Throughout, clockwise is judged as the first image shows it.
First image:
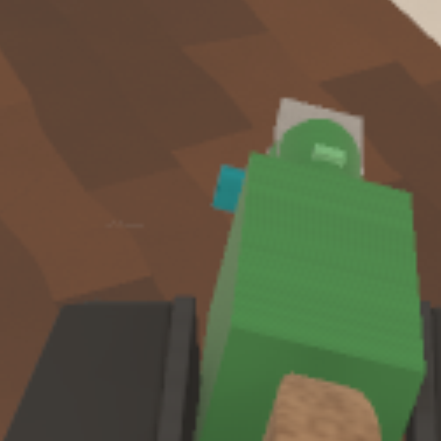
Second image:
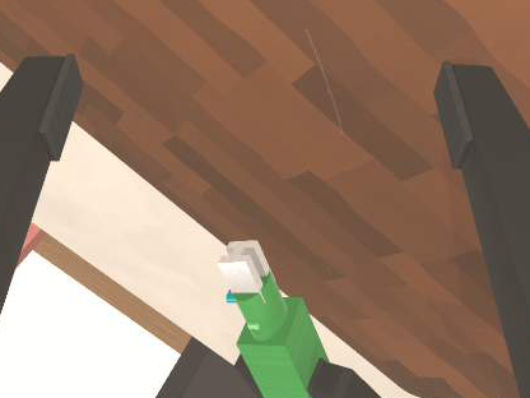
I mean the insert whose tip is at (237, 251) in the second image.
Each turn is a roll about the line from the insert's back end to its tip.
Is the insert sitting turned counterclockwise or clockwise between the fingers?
clockwise
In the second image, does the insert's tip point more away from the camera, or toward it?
toward
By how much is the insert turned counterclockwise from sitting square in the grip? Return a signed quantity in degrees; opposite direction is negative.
-14
